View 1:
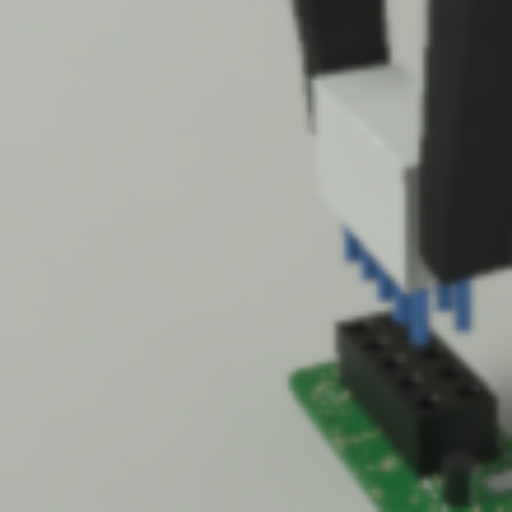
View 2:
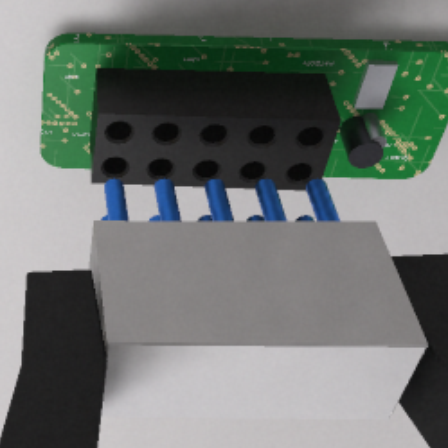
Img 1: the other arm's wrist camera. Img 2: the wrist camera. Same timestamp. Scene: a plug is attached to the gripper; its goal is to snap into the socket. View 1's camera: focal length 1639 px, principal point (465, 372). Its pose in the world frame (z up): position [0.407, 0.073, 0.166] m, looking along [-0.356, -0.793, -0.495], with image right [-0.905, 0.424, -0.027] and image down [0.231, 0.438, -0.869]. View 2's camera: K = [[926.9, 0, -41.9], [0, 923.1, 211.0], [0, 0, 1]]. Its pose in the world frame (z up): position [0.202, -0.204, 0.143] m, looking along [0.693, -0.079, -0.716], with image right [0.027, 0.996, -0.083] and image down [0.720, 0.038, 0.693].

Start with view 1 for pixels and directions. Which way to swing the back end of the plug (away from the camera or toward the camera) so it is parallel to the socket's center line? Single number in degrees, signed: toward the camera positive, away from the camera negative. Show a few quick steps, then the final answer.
If it were straight, the plug would be seen about 63° from end-on
It's seen about 61° from end-on
Its back end leans 63 - 61 = 2° toward the camera, so its leading end points away from the camera
=> -2
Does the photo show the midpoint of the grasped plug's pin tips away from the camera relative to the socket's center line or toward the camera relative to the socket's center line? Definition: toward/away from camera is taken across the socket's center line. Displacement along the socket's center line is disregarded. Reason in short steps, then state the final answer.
View 1: leading end at (405, 293), socket at (412, 357)
View 2: leading end at (210, 204), socket at (210, 153)
Let g be the gap along the axis, d the offset away from view 1's camera, and s the offset to the right in view 1
s ≈ -0.7 mm
In view 1 it looks 11.8 mm out along the axis: 0.87 g + 0.49 d = 11.8
In view 2 it looks 8.2 mm out along the axis: 0.66 g - 0.47 d - 0.59 s = 8.2
Solving: g = 12.8 mm, d = 1.4 mm
=> Away
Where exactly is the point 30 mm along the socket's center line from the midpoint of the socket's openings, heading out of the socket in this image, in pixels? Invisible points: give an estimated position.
(405, 209)
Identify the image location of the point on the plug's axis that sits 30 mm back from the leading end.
(402, 141)
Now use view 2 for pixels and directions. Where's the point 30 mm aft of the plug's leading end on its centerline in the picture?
(246, 350)
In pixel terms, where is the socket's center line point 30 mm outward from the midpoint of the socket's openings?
(233, 282)
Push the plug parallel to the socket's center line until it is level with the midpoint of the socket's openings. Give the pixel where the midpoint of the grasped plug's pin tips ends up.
(202, 153)
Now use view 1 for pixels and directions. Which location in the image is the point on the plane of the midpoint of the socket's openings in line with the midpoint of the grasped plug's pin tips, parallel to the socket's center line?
(408, 354)
